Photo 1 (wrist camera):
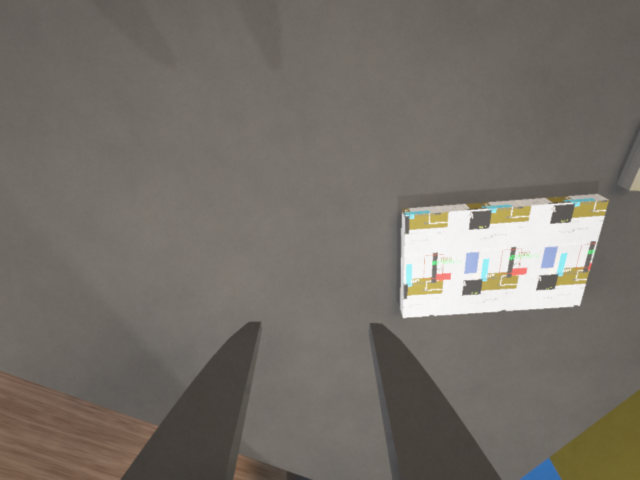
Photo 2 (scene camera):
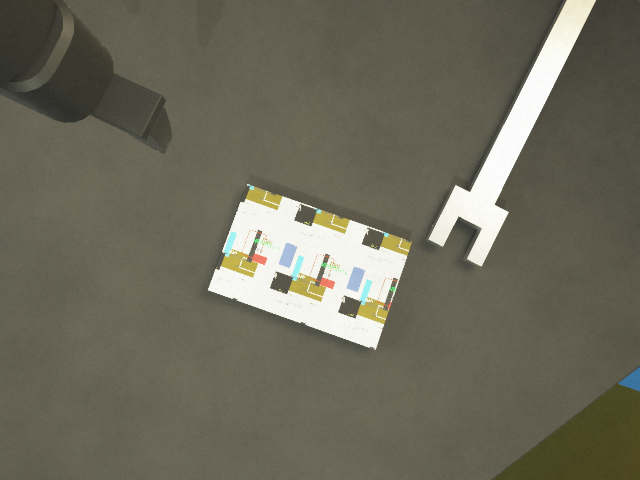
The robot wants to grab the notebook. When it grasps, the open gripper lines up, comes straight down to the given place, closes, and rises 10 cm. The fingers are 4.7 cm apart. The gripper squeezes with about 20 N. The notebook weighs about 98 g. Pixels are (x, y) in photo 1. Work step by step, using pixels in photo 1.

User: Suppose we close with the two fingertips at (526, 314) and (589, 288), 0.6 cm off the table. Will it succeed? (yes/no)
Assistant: Way in: clear.
The fingers overlap it by 0.5 cm from their tips.
They meet a corner or a slope.
That's too steep for friction to hold.
Answer: no
